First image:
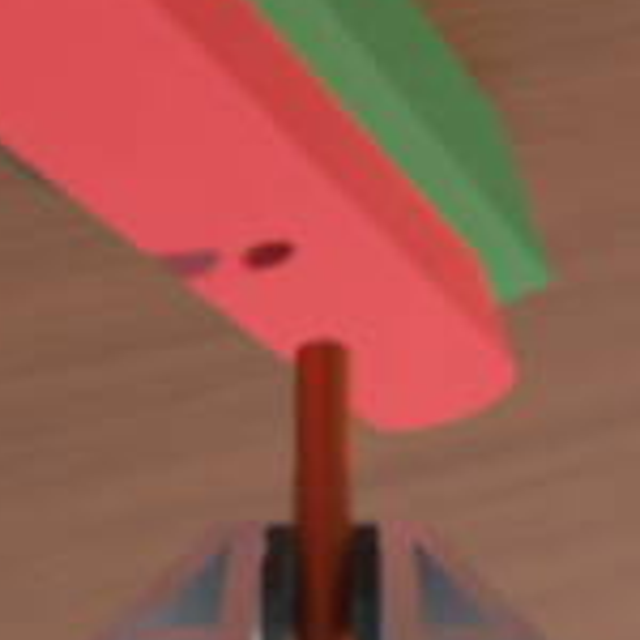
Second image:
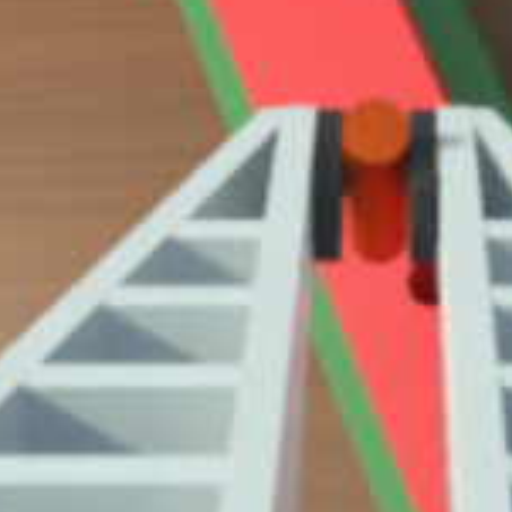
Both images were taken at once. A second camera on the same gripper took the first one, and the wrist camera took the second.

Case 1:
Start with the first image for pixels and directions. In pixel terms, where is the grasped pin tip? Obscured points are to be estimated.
[323, 354]
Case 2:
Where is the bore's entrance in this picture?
[267, 255]
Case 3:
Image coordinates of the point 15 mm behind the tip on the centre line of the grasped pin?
[322, 500]
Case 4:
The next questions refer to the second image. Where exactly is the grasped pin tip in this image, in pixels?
[378, 236]
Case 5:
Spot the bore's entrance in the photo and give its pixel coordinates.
[434, 280]
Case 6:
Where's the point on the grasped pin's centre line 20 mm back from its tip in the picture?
[376, 174]
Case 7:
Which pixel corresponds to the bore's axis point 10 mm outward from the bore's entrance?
[407, 241]
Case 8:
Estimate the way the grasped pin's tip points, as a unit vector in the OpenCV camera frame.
[0.00, 0.29, 0.96]
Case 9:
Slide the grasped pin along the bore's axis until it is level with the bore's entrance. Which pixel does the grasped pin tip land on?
[408, 277]
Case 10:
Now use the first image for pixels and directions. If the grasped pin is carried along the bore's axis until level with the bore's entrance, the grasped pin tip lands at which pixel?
[293, 251]
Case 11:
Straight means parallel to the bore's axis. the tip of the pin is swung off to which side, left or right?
right
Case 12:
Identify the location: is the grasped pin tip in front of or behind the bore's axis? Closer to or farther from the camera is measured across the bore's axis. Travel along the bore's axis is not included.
Behind
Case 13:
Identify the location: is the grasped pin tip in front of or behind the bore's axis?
Behind
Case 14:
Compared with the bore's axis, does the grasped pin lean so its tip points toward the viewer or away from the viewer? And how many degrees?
Away, 9 degrees
